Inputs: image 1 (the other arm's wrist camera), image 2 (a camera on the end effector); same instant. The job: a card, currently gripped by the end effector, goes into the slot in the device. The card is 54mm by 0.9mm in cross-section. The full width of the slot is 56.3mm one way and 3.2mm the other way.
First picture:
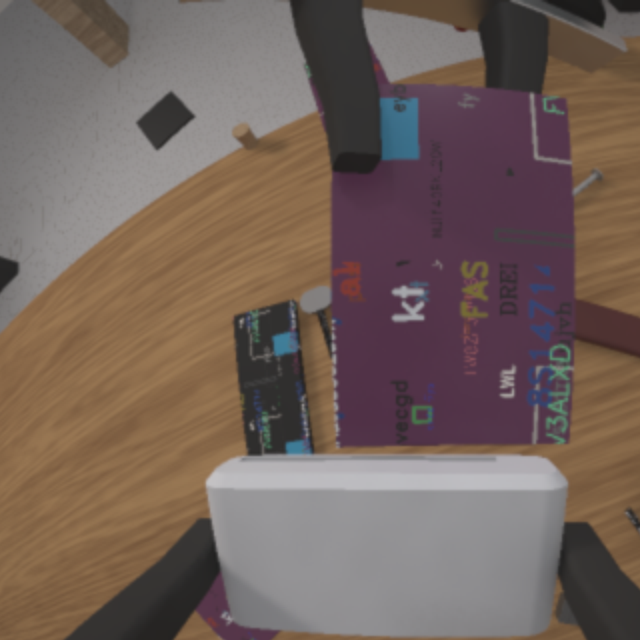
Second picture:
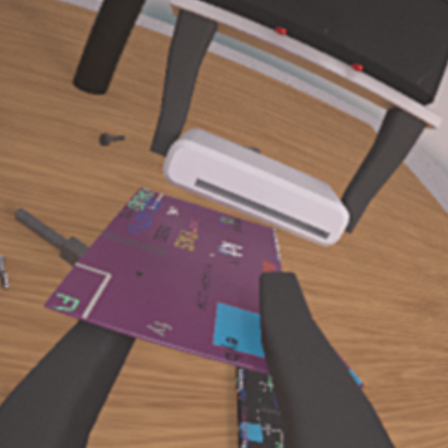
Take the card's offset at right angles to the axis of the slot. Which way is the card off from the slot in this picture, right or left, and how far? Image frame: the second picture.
Left, 21.4 mm
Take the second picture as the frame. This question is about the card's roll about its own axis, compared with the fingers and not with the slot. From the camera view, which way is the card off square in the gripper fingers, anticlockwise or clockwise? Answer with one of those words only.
clockwise
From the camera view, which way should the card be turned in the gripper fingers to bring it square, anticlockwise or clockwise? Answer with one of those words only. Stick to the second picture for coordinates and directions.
anticlockwise
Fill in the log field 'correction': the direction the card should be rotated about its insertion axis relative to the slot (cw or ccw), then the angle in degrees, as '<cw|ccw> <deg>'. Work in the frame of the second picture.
cw 4.8
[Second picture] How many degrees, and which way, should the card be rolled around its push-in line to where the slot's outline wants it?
4.8° clockwise.
